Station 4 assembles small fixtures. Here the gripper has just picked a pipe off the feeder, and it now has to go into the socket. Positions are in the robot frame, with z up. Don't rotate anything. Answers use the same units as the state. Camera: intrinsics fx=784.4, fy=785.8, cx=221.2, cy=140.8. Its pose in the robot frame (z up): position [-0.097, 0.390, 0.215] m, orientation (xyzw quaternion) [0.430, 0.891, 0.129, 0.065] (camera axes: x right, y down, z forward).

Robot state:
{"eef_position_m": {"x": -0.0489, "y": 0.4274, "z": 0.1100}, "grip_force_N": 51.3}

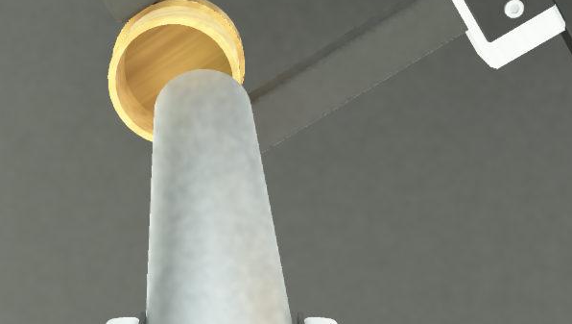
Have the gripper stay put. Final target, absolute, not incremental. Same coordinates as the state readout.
{"x": -0.0489, "y": 0.4274, "z": 0.1100}
